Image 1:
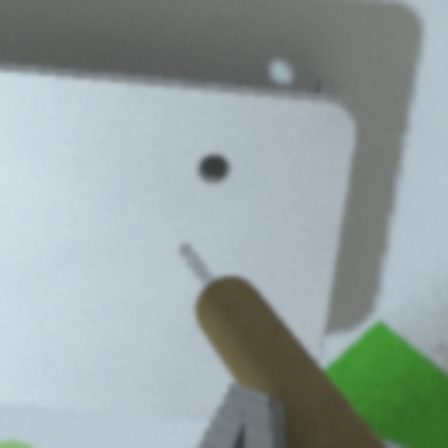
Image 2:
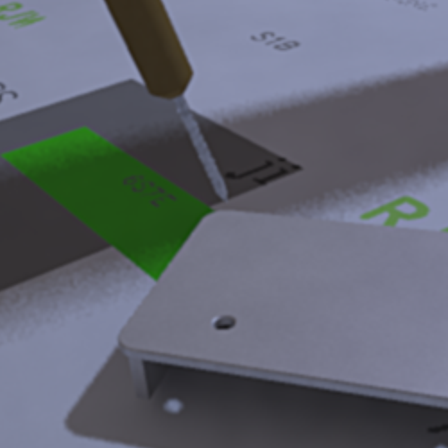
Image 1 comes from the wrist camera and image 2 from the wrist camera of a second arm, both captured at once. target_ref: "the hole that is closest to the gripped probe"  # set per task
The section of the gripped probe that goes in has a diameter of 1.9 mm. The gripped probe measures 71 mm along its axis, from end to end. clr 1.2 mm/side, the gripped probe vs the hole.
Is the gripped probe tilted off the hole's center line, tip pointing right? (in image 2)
Yes
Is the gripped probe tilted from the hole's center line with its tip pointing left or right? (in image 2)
Right
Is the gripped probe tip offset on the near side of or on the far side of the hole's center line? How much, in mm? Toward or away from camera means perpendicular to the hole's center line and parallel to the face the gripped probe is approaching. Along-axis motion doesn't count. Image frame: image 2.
5.0 mm to the near side
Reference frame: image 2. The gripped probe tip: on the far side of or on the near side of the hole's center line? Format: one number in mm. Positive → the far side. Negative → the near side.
-5.0
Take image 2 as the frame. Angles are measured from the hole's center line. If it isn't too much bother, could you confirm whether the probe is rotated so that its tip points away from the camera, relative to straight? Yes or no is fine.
Yes
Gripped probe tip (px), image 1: (181, 244)
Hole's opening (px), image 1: (214, 169)
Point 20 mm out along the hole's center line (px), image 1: (214, 234)
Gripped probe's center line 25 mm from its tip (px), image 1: (228, 308)
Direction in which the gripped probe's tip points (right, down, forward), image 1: [-0.24, -0.25, 0.94]
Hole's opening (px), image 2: (223, 322)
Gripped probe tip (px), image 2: (226, 202)
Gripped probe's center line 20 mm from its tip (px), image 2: (182, 107)
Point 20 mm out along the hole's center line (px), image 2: (214, 236)
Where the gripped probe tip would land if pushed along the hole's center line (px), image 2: (240, 335)
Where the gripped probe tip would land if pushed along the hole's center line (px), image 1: (184, 145)
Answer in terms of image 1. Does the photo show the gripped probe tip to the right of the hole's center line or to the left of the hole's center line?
Left
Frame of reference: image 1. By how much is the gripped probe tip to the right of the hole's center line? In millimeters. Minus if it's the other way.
-4.4
